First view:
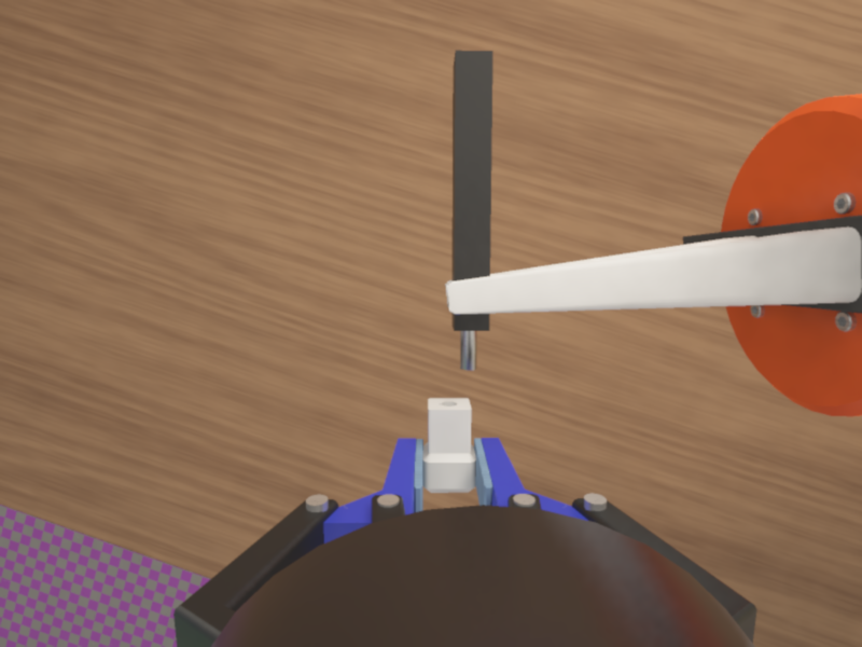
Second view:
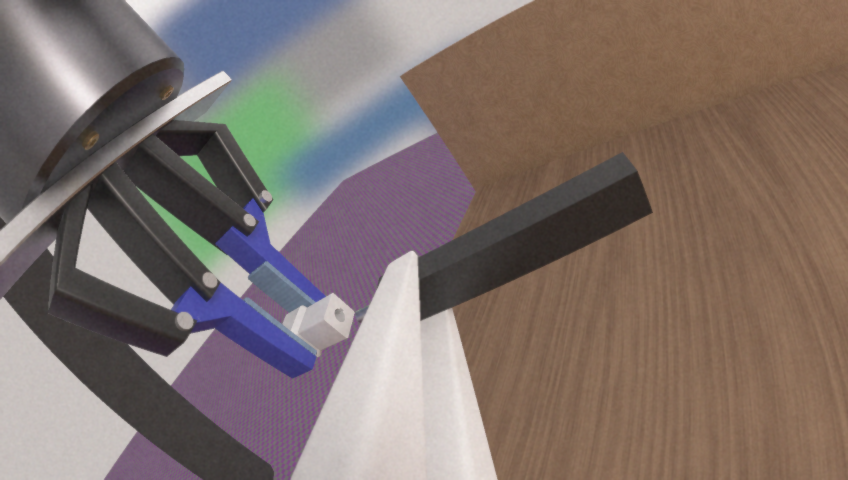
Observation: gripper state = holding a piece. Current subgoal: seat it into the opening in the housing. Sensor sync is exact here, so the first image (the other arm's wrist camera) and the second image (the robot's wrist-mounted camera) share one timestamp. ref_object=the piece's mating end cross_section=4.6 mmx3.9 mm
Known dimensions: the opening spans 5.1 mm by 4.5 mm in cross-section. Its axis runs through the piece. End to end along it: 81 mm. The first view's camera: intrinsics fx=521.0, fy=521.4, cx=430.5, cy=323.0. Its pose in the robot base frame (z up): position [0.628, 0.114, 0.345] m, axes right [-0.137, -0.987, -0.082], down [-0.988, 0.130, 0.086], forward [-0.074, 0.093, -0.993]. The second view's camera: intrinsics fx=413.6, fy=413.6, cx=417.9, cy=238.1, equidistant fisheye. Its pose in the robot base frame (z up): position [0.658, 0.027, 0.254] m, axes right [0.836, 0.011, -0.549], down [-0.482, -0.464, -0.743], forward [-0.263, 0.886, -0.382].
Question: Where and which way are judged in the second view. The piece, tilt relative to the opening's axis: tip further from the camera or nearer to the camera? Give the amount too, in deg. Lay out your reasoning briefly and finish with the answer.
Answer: If it were straight, the piece would be seen about 53° from end-on
It's seen about 55° from end-on
Its rear end leans 55 - 53 = 2° further from the camera, so its tip points nearer to the camera
=> Nearer, 2 degrees

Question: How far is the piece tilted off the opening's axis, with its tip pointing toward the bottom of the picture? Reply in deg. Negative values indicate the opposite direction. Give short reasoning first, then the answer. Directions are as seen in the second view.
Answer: Tip at (359, 316)
50 mm back along its center line: (519, 241)
If it were straight, that would be at (515, 235)
The difference has a component of 7.7 px toward the bottom of the picture
At about 4.24 px/mm, that's 7.7 / 4.24 = 1.8 mm
Its rear end leans asin(1.8 / 50) = 2° that way, so its tip points toward the top of the picture
=> -2

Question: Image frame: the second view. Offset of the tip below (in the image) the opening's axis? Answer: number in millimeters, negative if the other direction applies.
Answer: 3.1

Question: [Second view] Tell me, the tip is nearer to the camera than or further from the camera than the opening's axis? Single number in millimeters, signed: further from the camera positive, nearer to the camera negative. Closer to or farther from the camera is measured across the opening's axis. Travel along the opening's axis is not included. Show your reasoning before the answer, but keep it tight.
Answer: The second view: tip at (359, 316), opening at (339, 315)
The first view: tip at (469, 369), opening at (449, 403)
Let g be the gap along the axis, d the offset away from the second view's camera, and s the offset downward in the second view
s ≈ 3.1 mm
In the second view it looks 4.8 mm out along the axis: 0.78 g + 0.63 d - 0.01 s = 4.8
In the first view it looks 5.6 mm across the axis (right is positive): -0.86 d + 0.52 s = 5.6
Solving: g = 9.9 mm, d = -4.6 mm
=> -4.6

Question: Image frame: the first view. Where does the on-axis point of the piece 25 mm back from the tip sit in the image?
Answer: (470, 278)

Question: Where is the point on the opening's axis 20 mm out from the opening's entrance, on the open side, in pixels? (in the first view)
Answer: (449, 333)

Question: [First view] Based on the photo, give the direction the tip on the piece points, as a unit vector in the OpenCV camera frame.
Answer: [0.00, 0.99, 0.11]

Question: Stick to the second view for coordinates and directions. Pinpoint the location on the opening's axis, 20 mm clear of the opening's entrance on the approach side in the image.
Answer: (388, 289)

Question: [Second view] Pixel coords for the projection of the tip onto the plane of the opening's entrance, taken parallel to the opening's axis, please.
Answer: (335, 328)

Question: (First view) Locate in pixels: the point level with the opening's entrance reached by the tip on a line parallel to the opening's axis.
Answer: (469, 403)
